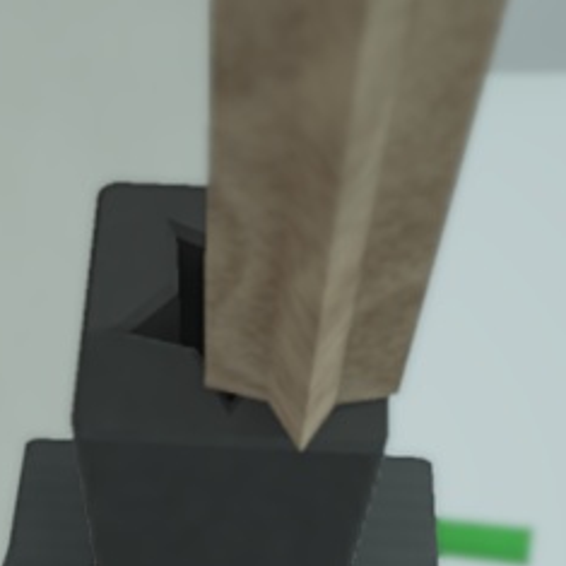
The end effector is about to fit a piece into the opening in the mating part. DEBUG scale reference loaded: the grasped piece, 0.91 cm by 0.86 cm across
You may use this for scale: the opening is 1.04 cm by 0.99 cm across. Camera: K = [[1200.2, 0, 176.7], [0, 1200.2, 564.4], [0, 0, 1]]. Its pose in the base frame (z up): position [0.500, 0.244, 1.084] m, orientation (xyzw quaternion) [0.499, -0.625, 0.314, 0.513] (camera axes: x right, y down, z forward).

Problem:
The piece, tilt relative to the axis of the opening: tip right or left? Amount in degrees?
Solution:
0.3° right
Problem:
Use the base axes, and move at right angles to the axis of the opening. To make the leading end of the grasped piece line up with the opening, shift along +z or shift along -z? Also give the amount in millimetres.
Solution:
3.8 mm -z
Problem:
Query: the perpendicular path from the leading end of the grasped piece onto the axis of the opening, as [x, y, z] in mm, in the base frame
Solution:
[2.5, -1.5, -3.8]
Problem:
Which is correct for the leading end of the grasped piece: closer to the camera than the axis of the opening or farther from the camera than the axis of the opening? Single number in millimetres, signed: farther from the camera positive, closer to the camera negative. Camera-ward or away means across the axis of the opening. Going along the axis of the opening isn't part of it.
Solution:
-3.3
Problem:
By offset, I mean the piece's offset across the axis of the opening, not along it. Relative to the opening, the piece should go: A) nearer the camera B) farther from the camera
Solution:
B
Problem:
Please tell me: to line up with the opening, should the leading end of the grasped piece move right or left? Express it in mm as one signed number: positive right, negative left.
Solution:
-3.5
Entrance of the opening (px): (235, 304)
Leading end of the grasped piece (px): (302, 364)
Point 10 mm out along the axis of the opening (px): (243, 154)
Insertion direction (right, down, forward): [0.01, 0.42, 0.91]
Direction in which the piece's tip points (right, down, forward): [0.02, 0.42, 0.91]
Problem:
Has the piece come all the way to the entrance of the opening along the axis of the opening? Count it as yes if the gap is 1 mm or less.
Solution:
Yes
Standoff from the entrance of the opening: 0.2 mm
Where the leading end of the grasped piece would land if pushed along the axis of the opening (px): (302, 366)
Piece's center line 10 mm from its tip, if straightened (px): (323, 220)
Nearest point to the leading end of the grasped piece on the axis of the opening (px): (235, 301)
